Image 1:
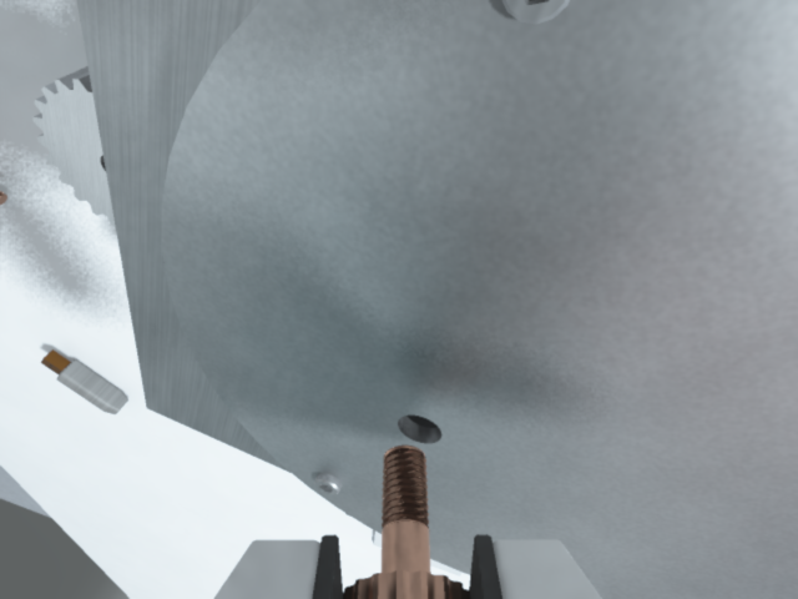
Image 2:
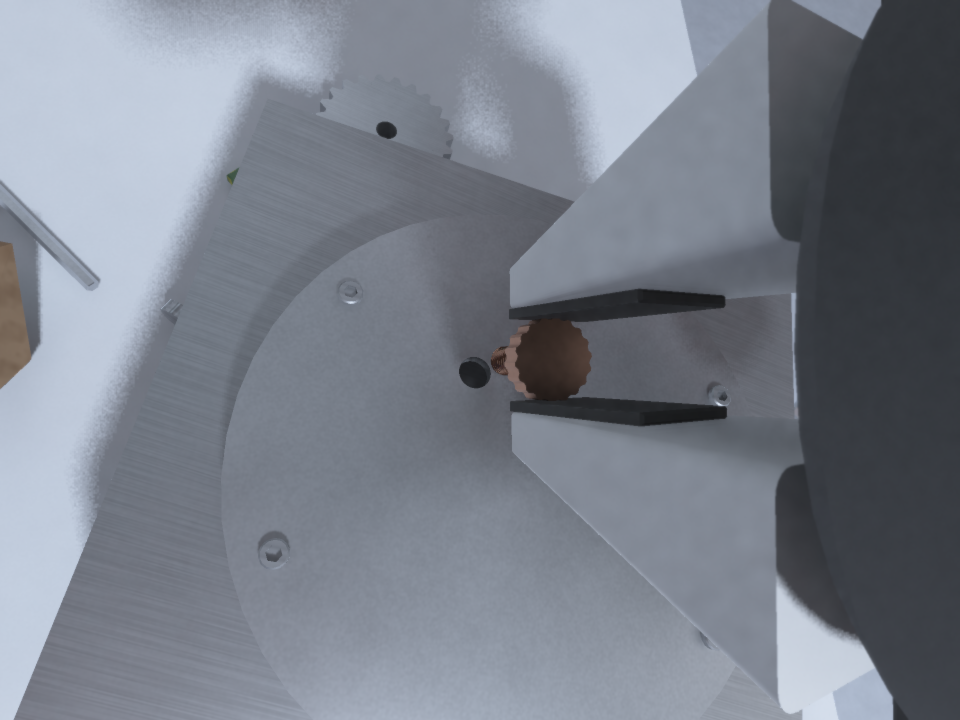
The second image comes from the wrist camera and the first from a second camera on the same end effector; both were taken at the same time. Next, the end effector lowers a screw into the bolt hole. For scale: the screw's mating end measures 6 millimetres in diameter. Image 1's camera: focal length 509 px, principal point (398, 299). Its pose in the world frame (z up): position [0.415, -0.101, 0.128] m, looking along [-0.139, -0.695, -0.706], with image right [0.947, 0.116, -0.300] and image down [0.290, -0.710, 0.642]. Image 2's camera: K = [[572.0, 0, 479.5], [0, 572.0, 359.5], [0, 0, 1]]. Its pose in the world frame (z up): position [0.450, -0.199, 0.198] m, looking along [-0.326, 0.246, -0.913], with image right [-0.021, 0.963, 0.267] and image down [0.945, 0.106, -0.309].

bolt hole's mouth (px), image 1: (419, 429)
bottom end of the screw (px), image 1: (404, 456)
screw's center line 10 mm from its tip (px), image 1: (405, 527)
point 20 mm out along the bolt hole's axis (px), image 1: (376, 559)
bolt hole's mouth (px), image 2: (475, 372)
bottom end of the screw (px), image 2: (503, 360)
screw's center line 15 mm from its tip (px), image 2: (534, 360)
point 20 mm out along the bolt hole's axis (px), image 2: (503, 340)
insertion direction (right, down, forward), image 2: [-0.27, 0.31, 0.91]
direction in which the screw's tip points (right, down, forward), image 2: [-0.34, 0.01, 0.94]
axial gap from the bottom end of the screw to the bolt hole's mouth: 7.4 mm
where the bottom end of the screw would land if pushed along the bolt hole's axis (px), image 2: (493, 371)
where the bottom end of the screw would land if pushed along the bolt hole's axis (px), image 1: (419, 413)

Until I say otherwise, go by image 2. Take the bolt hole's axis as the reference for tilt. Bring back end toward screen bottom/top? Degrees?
Toward screen top, 17.0°

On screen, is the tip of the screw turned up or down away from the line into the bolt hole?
up

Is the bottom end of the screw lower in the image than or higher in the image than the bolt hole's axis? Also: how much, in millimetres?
0.6 mm higher

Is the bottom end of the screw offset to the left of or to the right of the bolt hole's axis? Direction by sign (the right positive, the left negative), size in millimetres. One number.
4.1

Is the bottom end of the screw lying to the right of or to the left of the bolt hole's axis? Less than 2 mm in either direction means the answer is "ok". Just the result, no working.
right

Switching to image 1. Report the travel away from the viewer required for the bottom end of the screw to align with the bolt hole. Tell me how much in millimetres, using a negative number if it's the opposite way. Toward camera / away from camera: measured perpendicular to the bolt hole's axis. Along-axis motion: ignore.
4.0
